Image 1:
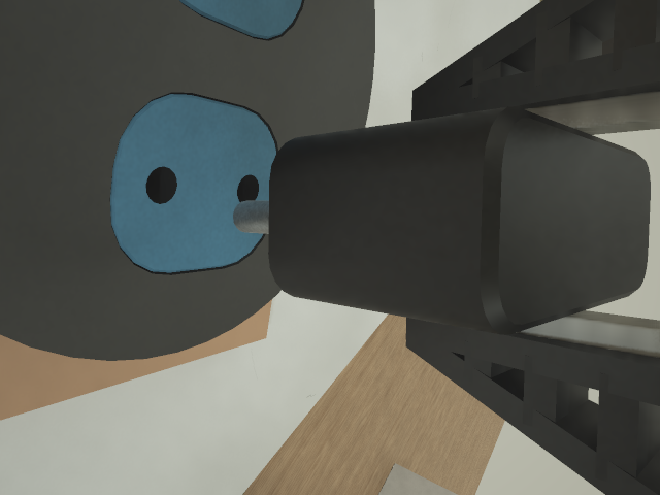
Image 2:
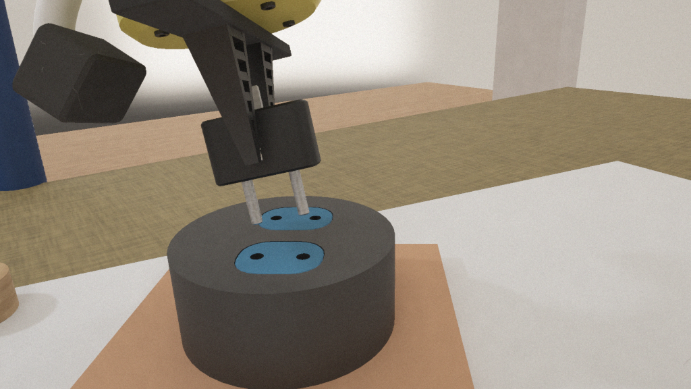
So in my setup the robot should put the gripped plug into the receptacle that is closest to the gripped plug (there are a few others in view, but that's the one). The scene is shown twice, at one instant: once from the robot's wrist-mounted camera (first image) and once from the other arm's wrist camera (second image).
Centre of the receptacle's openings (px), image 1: [209, 188]
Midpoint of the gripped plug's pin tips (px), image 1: [295, 217]
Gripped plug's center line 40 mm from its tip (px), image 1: [567, 222]
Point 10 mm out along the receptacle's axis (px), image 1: [253, 198]
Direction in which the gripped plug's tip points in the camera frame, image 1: [-0.71, -0.04, 0.70]
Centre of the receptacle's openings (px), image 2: [280, 256]
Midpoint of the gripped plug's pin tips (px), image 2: [280, 219]
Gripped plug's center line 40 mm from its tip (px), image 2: [256, 117]
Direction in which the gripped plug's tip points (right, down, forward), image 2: [0.21, 0.97, 0.15]
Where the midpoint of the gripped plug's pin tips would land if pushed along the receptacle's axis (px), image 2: [283, 258]
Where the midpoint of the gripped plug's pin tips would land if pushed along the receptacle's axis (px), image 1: [216, 197]
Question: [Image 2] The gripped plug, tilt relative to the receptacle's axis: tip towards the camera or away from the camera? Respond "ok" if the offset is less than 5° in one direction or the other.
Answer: Towards
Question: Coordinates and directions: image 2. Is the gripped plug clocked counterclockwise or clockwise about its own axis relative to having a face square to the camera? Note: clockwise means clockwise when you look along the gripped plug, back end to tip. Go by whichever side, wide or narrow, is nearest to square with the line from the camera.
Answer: Clockwise
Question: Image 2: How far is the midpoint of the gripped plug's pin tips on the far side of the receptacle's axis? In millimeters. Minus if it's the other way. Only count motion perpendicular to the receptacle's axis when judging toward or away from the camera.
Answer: -2.0
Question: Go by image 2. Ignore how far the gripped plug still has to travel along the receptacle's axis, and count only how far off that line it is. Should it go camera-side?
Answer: No.
